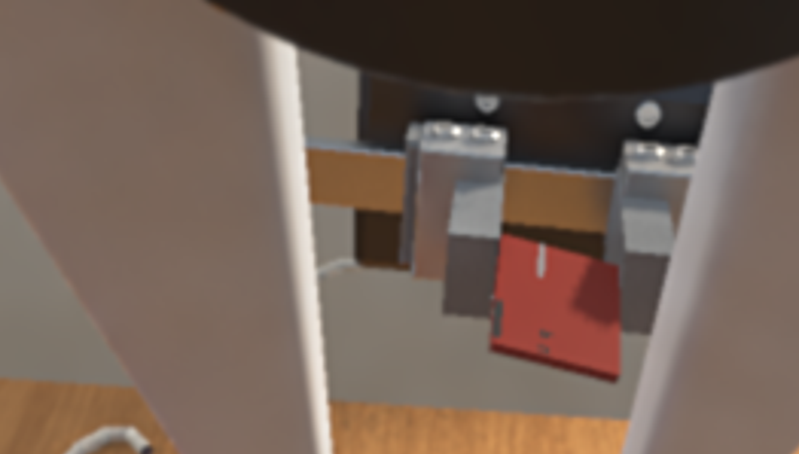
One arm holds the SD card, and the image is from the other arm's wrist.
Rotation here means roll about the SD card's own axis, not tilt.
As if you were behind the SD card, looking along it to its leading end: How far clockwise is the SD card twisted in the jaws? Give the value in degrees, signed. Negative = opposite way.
-11
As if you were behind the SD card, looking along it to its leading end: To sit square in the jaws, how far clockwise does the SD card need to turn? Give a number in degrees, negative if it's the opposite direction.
11
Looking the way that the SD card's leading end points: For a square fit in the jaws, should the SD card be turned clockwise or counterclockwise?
clockwise
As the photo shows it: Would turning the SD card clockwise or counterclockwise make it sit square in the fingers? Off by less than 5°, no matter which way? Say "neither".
counterclockwise
